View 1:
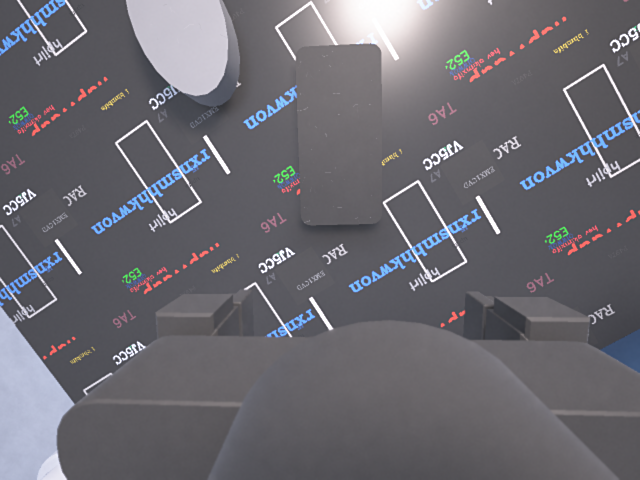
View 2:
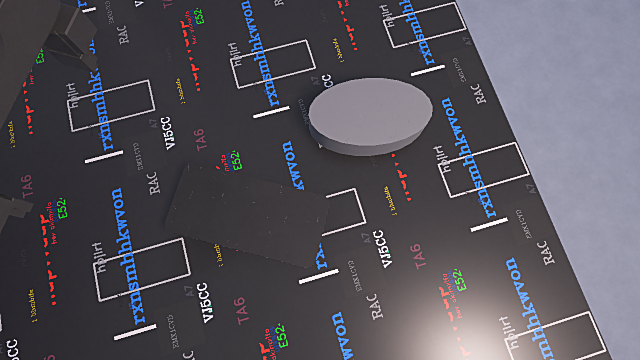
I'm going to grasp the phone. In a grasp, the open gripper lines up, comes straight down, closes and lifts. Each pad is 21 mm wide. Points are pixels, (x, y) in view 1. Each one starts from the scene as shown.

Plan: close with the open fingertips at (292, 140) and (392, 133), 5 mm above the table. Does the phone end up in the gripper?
Yes.

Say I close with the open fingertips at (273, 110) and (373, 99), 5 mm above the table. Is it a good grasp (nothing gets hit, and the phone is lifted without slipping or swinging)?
No

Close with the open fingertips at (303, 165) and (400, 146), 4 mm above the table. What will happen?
A finger hits the phone on the way in.

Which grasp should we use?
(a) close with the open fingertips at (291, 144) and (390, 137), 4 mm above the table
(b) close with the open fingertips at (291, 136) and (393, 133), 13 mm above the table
(a)

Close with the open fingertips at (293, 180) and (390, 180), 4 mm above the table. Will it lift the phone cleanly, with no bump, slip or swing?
Yes.

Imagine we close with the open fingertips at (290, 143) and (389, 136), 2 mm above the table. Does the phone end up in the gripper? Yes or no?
Yes

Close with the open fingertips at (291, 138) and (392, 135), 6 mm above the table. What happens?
It's held firmly, and lifts cleanly.

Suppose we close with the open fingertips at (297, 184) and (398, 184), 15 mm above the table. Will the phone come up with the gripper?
No

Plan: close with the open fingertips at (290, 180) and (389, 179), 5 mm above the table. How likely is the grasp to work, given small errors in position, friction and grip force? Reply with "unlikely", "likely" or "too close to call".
likely
